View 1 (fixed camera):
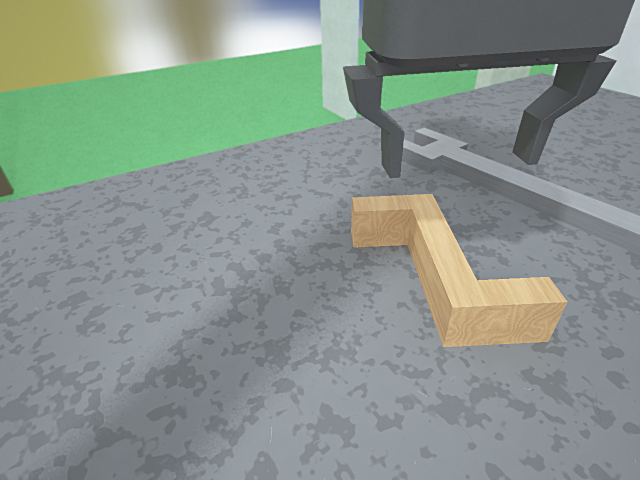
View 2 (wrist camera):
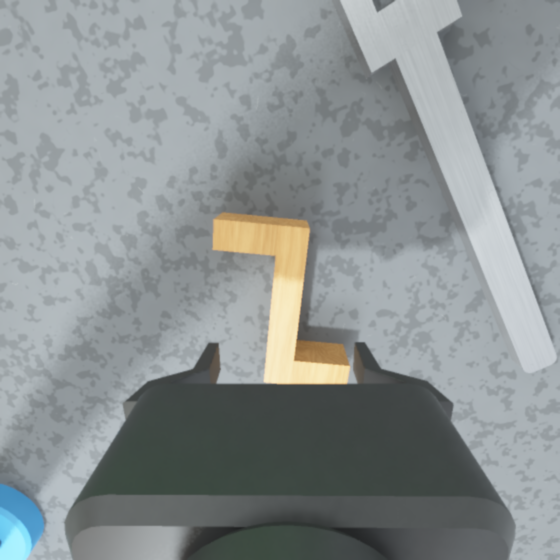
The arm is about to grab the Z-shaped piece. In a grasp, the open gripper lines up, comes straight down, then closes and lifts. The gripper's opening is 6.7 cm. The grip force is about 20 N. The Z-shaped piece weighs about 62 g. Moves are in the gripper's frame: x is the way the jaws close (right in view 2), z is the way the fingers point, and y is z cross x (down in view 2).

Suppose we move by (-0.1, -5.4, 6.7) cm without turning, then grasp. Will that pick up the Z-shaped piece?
No

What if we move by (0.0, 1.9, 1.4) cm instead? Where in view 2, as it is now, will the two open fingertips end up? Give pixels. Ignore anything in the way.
(225, 373) and (346, 373)

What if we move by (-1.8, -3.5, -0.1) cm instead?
(175, 292) and (319, 291)

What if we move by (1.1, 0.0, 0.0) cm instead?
(241, 356) and (375, 356)

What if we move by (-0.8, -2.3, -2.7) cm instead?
(183, 340) and (348, 340)
